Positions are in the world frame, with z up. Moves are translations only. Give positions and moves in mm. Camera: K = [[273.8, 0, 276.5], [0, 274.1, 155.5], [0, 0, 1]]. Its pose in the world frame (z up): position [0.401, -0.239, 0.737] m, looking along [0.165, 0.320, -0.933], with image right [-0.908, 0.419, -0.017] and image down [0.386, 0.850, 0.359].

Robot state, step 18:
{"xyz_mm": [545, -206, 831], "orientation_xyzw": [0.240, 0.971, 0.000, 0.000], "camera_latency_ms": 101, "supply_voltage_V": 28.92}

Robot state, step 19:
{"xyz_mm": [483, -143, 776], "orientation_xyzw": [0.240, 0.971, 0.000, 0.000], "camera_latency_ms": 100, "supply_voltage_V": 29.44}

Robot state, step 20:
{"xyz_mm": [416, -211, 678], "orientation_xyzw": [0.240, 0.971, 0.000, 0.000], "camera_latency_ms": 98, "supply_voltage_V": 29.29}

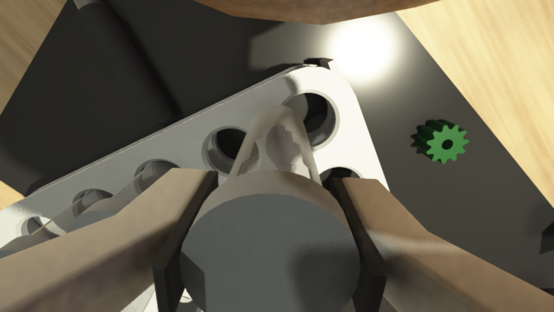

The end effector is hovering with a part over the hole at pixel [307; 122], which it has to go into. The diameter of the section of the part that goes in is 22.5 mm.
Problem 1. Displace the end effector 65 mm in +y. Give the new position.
[416, -146, 678]
